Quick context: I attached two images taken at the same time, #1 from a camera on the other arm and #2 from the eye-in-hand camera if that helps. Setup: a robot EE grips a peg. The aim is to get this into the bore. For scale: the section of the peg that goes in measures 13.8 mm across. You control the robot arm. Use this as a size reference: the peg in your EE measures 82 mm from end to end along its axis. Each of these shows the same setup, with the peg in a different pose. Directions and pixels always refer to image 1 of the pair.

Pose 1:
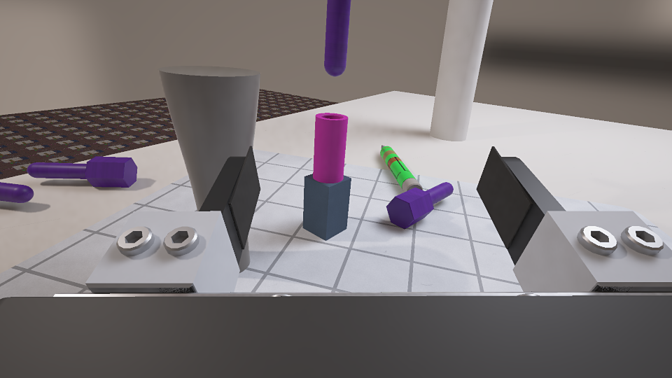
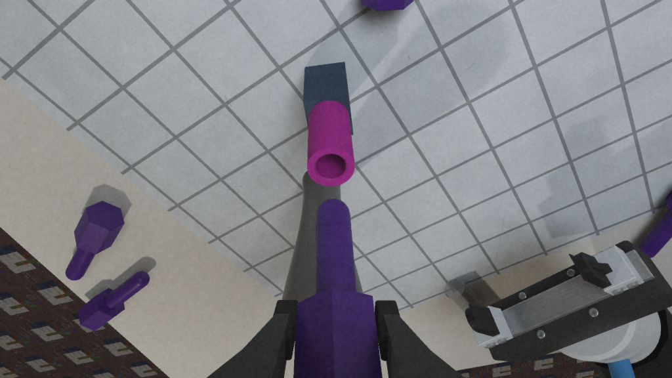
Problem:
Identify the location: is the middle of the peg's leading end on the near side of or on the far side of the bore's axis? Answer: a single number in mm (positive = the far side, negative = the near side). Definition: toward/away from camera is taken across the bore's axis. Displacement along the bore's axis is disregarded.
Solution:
0.0
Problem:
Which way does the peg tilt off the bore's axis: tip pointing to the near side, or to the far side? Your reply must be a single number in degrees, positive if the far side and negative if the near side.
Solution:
0

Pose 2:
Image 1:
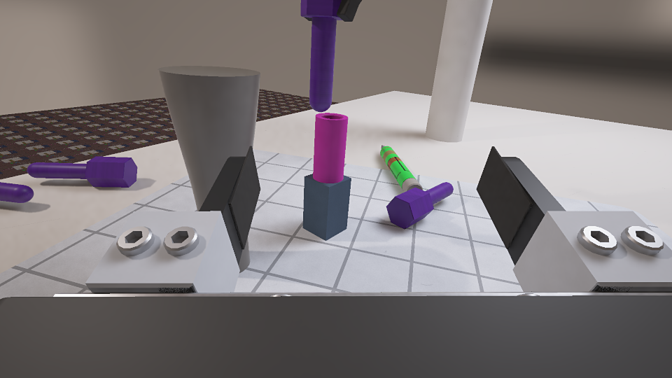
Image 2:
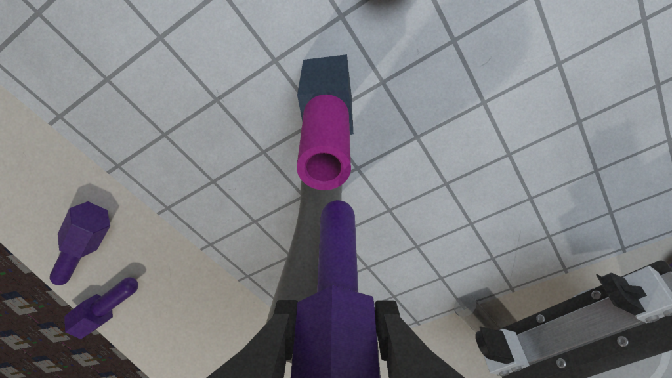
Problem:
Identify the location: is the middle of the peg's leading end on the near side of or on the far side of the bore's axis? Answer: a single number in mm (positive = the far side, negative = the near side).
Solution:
-14.2
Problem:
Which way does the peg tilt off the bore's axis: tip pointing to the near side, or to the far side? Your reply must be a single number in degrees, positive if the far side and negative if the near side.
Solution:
0

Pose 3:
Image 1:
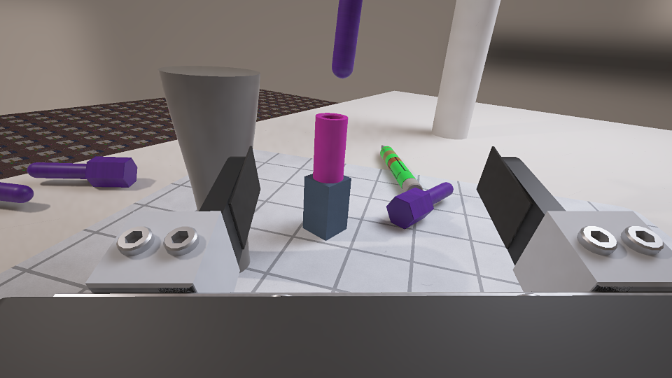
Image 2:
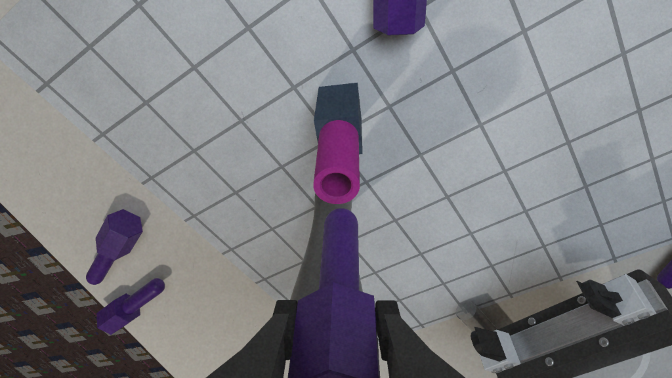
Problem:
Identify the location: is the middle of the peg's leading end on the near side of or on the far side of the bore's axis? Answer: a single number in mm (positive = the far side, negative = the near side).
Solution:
0.2
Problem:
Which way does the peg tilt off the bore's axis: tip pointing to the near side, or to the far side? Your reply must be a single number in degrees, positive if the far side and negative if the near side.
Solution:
-3

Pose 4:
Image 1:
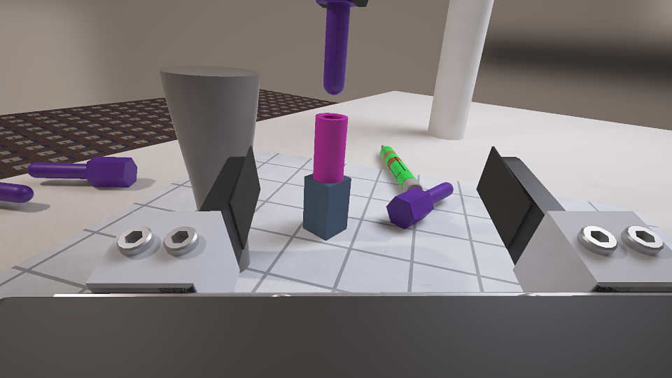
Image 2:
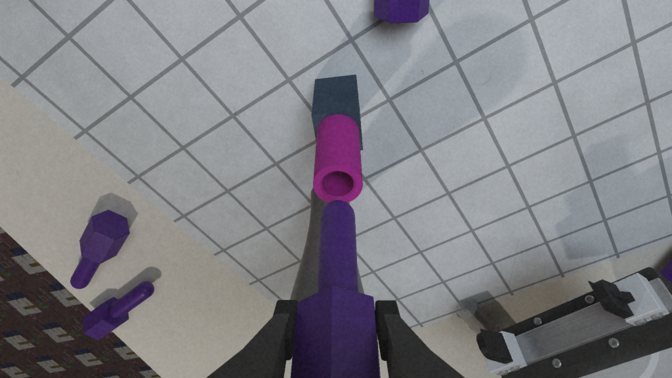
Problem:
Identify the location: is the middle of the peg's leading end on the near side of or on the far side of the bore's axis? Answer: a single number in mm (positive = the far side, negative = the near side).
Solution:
-0.1
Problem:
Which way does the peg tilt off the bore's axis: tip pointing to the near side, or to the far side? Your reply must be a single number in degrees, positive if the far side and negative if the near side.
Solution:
0

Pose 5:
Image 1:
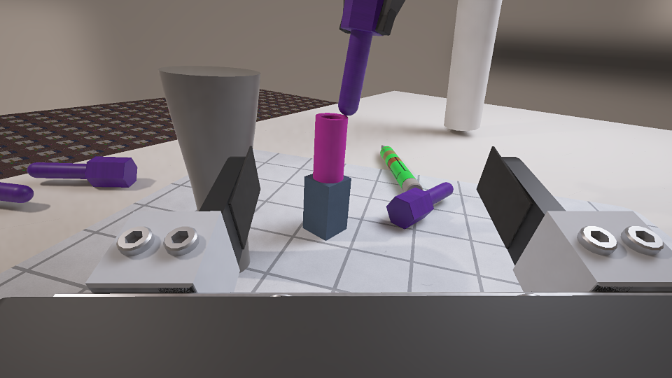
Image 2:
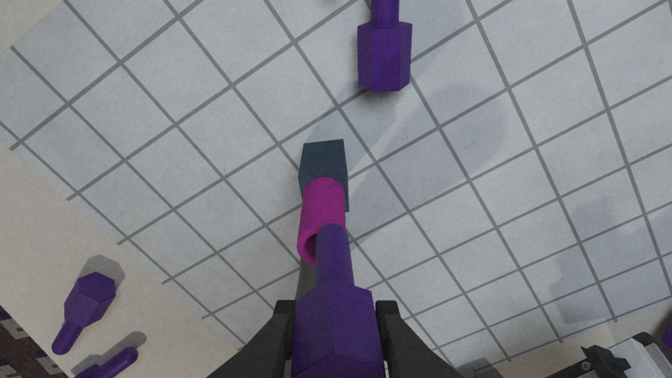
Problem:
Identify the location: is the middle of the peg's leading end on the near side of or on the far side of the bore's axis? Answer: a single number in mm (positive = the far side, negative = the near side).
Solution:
2.8
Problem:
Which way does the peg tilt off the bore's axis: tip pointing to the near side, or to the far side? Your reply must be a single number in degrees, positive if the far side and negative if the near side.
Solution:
-2

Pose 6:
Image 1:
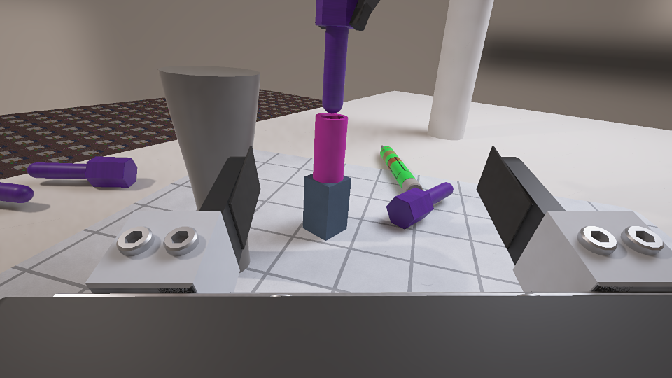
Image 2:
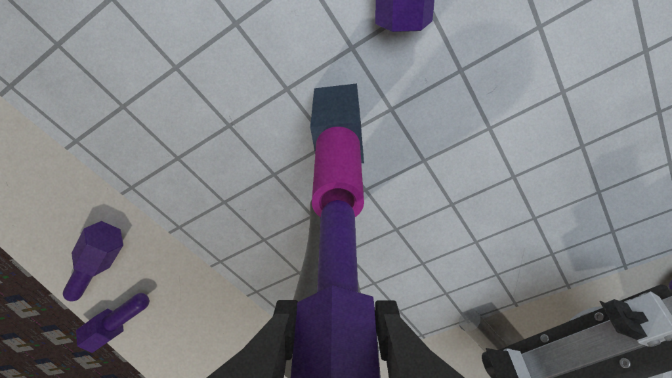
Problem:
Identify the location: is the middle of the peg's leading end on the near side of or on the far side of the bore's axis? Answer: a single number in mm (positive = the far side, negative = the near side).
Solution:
0.0
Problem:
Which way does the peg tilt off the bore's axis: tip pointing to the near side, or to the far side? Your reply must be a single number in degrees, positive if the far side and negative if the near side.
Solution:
0
